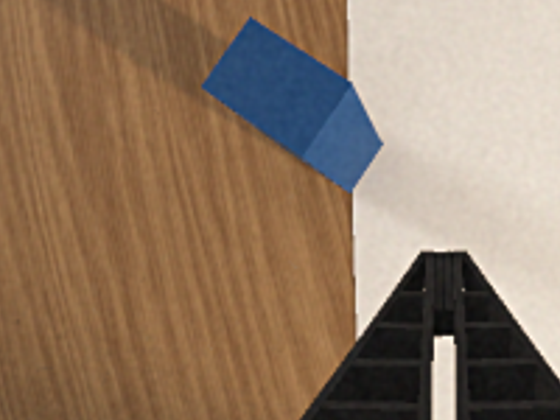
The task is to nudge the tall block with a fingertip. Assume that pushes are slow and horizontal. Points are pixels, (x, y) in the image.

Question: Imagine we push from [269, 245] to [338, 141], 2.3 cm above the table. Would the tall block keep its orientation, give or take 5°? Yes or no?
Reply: No
